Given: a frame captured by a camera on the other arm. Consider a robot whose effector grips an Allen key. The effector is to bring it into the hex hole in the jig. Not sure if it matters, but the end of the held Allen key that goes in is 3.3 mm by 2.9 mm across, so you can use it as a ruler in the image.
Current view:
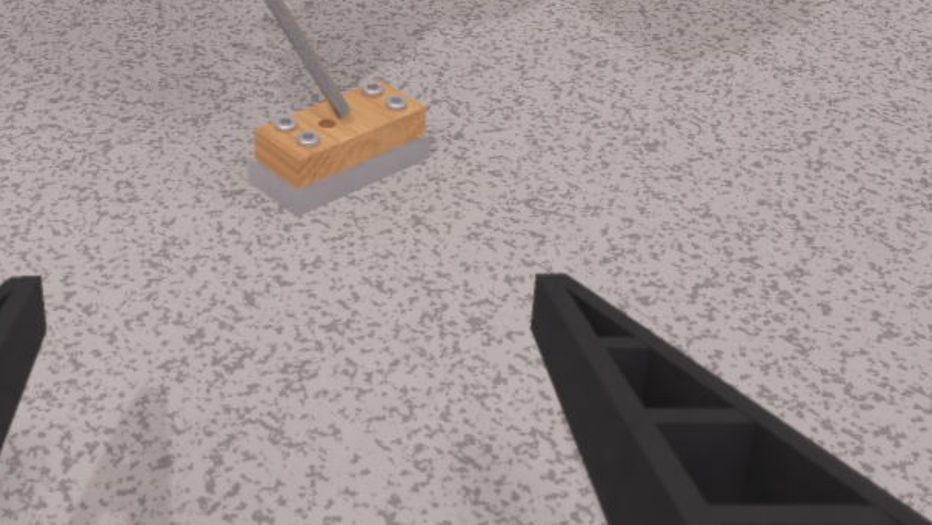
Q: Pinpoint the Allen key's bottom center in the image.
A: [345, 114]
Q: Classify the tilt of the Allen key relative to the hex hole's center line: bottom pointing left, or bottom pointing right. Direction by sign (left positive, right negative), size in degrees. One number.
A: -32.7
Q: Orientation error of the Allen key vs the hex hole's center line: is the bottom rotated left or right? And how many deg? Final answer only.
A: Right, 32.7°
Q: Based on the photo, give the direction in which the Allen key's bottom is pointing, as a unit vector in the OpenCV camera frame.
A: [0.55, 0.76, 0.36]
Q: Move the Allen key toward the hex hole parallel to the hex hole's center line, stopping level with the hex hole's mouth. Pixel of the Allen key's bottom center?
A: [344, 123]
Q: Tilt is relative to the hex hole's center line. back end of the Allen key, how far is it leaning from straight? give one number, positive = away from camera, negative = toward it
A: +10.5°
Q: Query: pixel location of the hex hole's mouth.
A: [327, 123]
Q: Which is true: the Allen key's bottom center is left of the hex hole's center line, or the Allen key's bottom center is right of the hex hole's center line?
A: Right
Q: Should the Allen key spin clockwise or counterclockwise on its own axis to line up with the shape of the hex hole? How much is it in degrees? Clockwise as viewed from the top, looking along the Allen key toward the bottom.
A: Can't tell exactly from this view: somewhere between 14.0° clockwise and 32.0° counterclockwise. A closer look or another angle would help.
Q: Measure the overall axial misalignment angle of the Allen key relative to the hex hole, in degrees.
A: 34.1°
